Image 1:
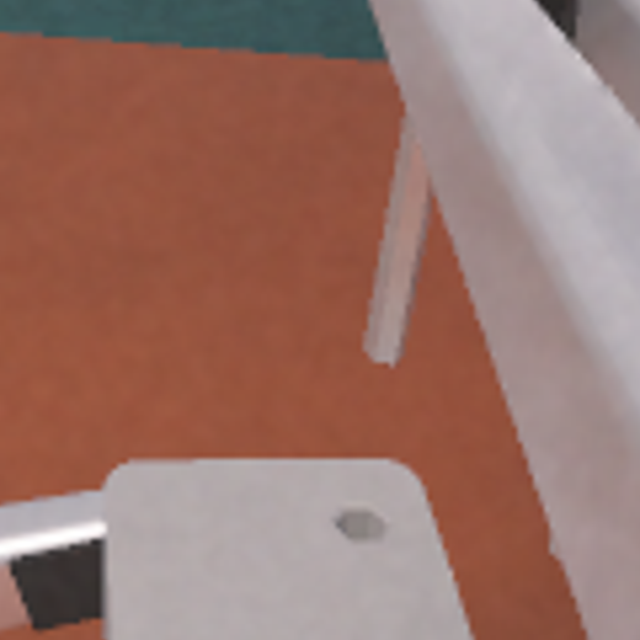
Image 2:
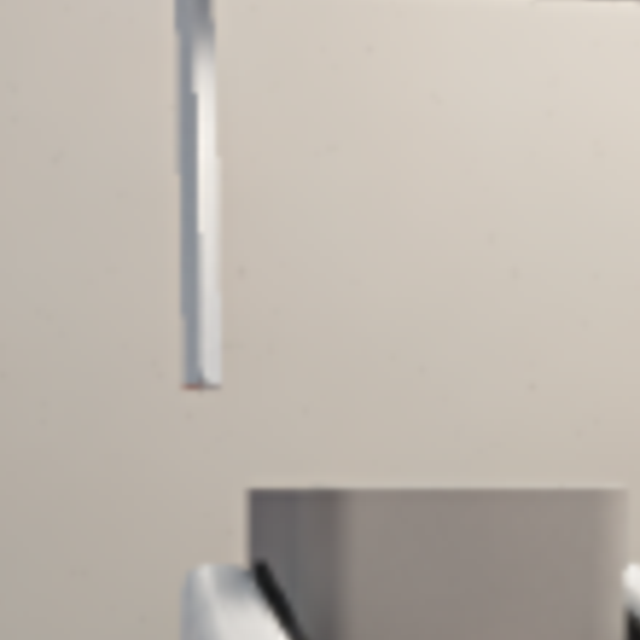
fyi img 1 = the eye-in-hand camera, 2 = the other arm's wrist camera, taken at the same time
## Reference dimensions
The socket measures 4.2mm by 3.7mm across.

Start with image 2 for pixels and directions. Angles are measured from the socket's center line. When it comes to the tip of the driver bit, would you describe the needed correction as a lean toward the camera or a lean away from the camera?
Away
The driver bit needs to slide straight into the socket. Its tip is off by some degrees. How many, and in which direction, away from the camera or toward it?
5 degrees, toward the camera.
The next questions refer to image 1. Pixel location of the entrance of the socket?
[361, 521]
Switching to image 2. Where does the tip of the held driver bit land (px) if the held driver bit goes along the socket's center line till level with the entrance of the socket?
[201, 489]
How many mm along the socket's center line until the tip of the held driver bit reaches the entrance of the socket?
8 mm
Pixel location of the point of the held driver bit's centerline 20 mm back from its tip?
[197, 148]
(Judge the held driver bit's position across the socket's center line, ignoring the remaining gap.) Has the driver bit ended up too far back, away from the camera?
Yes
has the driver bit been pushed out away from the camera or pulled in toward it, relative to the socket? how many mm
pushed out away from the camera, 2 mm
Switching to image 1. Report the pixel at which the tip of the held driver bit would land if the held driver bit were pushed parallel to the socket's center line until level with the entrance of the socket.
[377, 429]
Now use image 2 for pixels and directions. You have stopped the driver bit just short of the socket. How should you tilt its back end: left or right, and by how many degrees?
Right, 2°
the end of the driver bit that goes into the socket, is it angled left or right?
right
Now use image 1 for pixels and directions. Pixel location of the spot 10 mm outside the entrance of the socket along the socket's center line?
[369, 425]
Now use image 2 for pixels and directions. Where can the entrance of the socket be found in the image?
[345, 488]
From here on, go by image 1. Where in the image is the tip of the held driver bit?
[383, 354]
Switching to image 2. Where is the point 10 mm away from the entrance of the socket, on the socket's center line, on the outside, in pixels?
[346, 363]
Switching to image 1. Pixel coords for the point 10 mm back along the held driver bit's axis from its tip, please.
[400, 258]
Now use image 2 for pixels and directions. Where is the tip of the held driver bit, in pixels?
[202, 388]
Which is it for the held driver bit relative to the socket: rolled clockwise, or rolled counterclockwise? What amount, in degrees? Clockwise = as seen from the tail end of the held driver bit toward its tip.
Can't tell exactly from this view: probably between 27° clockwise and 3° counterclockwise. I'd look again from closer, or from another side.
